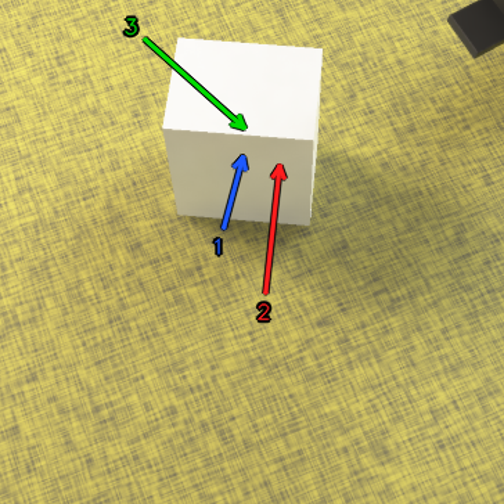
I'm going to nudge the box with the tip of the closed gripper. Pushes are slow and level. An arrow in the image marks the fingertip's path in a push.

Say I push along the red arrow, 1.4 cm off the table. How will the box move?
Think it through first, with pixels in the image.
The push goes from (265, 292) to (279, 166).
In the image, it goes mostly up.
The center of mass is at (246, 135). Projected to the push's height, it's at (248, 164).
The push's line passes right of the center of mass.
Pushing up, right of the center of mass, turns it counterclockwise.
Answer: It slides, and turns counterclockwise by about 40° (seen from above).
